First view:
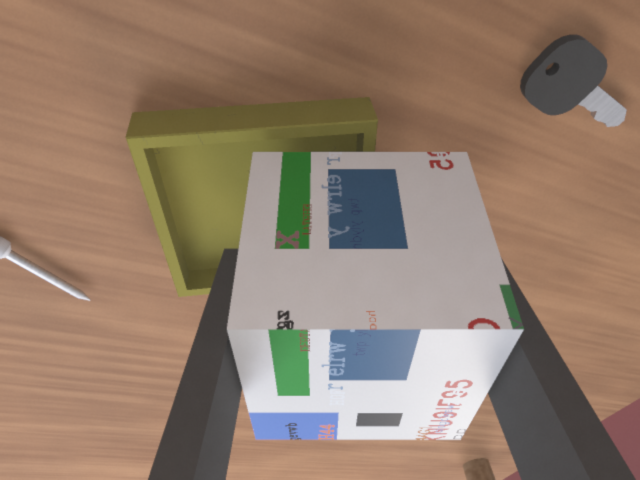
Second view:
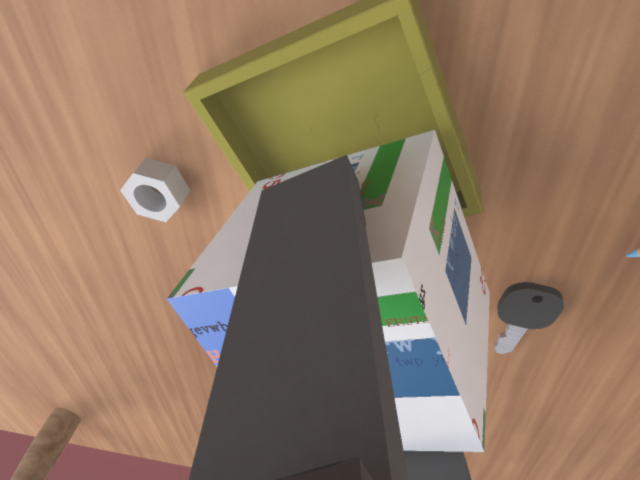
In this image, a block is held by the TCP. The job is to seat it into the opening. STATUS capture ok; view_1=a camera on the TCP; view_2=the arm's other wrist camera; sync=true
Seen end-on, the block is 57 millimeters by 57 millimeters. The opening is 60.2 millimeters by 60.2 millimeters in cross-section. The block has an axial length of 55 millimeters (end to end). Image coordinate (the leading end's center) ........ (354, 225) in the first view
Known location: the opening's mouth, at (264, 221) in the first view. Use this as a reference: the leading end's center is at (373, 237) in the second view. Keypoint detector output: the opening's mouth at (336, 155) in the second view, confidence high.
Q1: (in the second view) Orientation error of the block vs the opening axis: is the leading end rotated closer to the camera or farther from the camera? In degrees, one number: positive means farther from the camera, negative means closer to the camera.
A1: 4

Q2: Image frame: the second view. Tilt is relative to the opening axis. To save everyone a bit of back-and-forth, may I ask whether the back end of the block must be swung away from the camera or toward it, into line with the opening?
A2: Away

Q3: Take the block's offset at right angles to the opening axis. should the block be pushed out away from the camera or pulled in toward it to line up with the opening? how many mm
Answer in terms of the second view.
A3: pulled in toward the camera, 22.0 mm
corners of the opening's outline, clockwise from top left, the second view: (199, 99), (397, 15), (467, 207), (296, 248)
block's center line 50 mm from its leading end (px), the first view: (364, 375)
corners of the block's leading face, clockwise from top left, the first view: (252, 151), (466, 151), (431, 281), (269, 281)
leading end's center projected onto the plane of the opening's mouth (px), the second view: (375, 222)
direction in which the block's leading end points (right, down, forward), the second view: [0.28, -0.58, 0.76]
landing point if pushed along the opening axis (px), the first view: (350, 210)

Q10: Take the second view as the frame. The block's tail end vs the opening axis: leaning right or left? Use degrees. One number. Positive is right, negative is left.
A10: -6

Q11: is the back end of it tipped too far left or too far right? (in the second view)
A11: left
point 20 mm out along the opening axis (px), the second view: (324, 195)
